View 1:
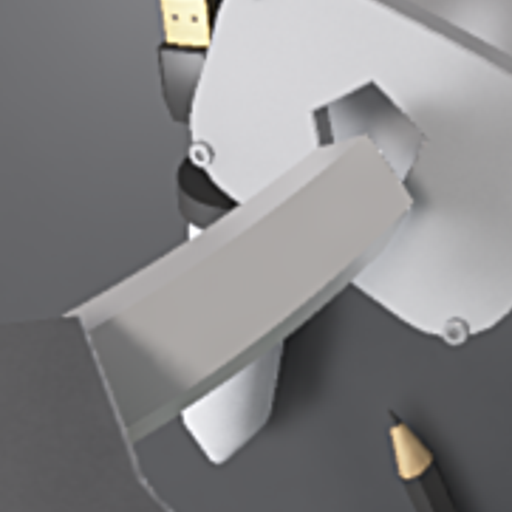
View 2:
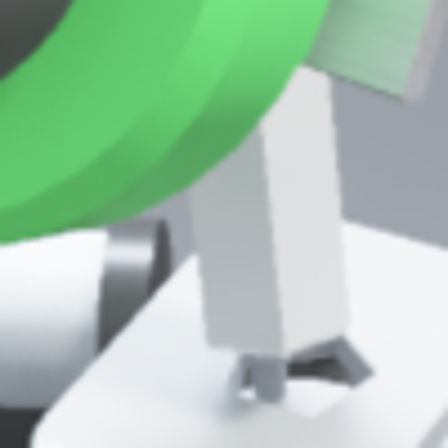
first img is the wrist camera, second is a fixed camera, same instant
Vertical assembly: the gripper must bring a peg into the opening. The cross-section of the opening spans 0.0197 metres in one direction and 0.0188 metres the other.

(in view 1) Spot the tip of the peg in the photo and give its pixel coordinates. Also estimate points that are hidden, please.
(365, 186)
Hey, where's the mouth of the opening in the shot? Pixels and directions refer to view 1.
(365, 144)
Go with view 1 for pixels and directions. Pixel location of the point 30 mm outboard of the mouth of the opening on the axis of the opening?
(279, 259)
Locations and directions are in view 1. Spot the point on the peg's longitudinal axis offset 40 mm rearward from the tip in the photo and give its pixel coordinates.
(152, 348)
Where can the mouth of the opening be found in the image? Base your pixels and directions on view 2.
(299, 366)
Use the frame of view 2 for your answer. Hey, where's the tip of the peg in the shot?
(276, 336)
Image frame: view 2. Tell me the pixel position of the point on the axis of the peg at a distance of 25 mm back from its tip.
(258, 154)
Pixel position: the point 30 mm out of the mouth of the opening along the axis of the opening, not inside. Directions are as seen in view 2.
(293, 180)
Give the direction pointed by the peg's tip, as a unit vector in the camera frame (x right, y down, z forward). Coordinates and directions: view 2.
[0.06, 0.95, 0.31]
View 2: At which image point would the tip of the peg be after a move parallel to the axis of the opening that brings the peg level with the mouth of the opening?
(278, 379)
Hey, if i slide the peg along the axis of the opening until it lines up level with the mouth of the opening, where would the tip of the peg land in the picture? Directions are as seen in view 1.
(381, 162)
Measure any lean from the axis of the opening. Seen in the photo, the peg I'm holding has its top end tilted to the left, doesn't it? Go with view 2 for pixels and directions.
Yes
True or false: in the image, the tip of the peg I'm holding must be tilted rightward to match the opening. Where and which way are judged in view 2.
False
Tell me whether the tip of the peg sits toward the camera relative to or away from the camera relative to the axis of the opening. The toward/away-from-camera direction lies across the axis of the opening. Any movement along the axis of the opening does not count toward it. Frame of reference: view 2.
toward
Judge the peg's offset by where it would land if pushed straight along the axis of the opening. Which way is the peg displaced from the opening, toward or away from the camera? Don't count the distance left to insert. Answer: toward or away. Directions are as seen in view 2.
toward
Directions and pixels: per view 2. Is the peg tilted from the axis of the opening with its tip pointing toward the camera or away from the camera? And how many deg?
toward, 17°
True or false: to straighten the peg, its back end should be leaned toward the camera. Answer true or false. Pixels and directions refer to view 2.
true
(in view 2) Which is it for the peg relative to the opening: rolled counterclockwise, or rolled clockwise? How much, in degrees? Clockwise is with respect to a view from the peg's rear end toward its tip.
0°
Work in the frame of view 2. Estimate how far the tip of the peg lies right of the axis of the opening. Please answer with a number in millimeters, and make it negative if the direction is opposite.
-2.8
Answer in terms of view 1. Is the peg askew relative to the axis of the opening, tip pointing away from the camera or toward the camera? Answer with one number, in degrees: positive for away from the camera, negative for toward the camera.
-13
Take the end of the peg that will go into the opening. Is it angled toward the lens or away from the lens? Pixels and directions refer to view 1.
Toward the lens
